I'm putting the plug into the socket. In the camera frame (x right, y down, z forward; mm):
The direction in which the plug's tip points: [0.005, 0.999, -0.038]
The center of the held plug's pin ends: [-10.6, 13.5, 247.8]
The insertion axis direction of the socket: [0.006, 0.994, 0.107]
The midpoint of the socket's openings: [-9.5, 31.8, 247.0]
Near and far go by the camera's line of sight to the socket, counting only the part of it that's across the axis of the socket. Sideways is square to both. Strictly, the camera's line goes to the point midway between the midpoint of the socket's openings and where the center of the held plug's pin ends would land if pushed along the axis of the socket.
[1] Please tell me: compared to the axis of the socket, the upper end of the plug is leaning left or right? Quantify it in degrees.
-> 0 degrees
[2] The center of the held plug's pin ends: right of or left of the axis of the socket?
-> Left
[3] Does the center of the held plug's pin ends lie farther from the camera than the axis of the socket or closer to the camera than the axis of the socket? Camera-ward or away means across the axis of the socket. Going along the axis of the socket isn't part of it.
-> Farther
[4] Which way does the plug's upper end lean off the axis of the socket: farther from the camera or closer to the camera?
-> Farther
